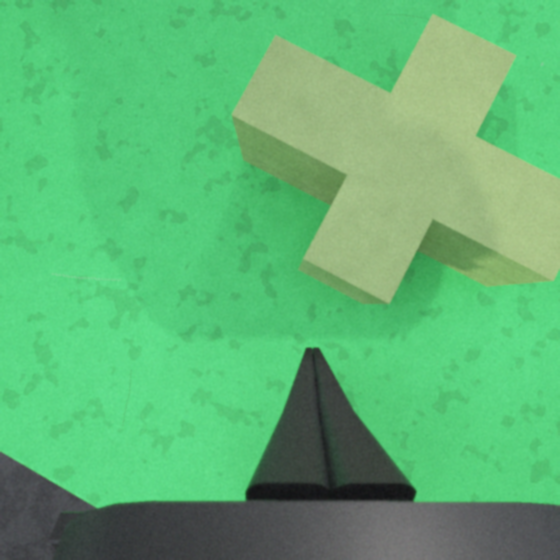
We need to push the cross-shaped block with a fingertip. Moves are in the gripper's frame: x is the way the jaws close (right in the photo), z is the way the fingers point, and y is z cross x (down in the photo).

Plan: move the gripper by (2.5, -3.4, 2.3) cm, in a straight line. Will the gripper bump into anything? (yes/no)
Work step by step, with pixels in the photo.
Path of the gripper's tip: (311, 353) to (389, 224)
Height above the table: 1.6 cm to 2.0 cm
After 2.2 cm, a finger hits the cross-shaped block at (354, 289).
Answer: yes
